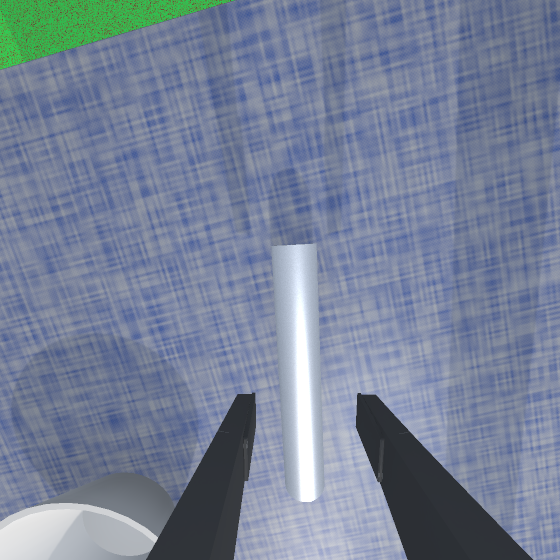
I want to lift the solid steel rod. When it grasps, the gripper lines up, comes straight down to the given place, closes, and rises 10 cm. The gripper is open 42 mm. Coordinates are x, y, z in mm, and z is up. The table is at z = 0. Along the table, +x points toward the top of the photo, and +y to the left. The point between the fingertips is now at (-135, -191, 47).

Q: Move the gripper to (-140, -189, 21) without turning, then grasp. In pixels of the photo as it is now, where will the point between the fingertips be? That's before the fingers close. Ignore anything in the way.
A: (298, 384)

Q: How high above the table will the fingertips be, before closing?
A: 21 mm

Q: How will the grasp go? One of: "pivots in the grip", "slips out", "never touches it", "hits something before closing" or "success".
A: slips out

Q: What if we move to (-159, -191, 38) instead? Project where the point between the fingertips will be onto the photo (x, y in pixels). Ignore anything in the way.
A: (303, 443)

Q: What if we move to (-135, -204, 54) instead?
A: (342, 422)

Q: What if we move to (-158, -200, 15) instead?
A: (315, 409)

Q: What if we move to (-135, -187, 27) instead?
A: (294, 382)
